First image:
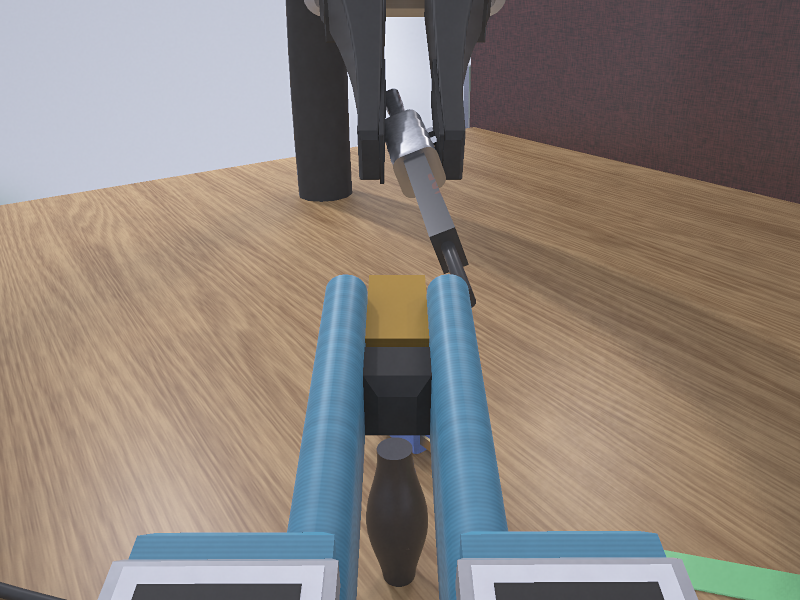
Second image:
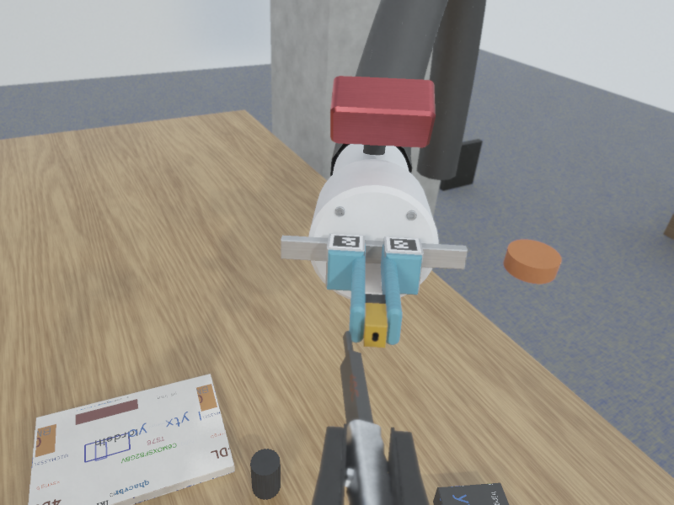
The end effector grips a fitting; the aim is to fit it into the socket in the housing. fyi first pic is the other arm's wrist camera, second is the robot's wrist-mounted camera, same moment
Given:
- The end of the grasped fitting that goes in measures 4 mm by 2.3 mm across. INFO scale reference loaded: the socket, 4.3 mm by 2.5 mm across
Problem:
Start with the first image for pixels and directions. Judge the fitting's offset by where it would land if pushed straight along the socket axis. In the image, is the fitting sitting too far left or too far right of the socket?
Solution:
Right
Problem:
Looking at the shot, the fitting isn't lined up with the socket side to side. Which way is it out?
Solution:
Right
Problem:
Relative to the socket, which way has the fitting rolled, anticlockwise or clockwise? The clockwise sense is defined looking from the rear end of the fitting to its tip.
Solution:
Clockwise
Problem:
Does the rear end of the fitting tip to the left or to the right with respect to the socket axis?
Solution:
Left
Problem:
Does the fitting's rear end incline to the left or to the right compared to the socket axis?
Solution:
Left
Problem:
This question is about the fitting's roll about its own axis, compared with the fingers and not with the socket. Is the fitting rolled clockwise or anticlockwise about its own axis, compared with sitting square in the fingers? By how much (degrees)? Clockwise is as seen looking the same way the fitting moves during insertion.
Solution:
Clockwise, 20 degrees
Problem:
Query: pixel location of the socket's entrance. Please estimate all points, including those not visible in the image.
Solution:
x=397, y=301
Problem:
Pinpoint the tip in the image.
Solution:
x=467, y=298
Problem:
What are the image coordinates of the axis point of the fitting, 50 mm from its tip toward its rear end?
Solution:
x=417, y=167
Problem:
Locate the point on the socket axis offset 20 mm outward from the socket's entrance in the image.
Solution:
x=396, y=236
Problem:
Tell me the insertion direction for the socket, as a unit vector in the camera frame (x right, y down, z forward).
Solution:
[0.01, 0.56, -0.83]
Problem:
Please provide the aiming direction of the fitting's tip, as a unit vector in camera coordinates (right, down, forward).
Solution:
[0.12, 0.55, -0.82]
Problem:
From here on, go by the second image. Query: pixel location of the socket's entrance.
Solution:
x=375, y=336
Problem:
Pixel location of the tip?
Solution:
x=346, y=334
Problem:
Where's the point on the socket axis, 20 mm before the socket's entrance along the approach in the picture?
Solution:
x=376, y=372
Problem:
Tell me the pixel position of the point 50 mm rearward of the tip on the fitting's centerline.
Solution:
x=362, y=443
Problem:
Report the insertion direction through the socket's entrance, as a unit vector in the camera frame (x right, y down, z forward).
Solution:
[0.05, -0.43, 0.90]
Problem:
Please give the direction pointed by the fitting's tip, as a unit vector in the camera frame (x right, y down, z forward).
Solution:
[-0.07, -0.44, 0.89]
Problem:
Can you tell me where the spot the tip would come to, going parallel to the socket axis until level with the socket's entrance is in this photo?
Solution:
x=346, y=334
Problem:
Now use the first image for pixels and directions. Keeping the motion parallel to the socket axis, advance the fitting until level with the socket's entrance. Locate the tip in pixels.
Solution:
x=467, y=299
